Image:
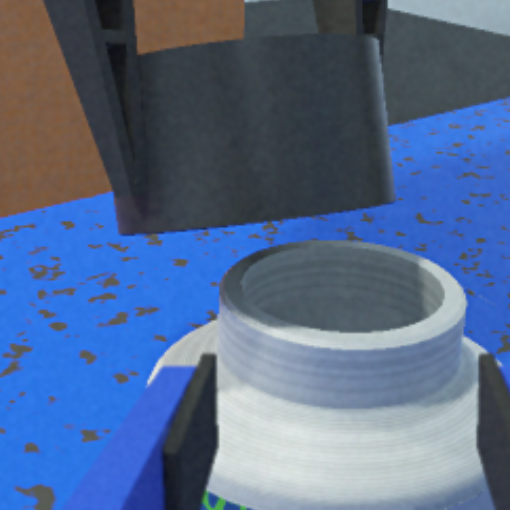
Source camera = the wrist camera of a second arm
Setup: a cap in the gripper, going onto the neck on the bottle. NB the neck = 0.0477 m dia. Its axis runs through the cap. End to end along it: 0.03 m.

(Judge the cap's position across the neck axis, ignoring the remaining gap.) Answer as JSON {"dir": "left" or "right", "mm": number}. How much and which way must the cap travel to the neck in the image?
{"dir": "right", "mm": 17}
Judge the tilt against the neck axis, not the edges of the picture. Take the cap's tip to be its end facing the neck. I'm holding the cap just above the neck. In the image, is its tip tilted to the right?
Yes
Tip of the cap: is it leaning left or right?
Right.
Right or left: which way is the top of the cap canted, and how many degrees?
Left, 10 degrees
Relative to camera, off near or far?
Far
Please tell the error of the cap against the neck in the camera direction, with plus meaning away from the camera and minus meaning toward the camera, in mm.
+3 mm
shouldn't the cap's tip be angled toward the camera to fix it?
no
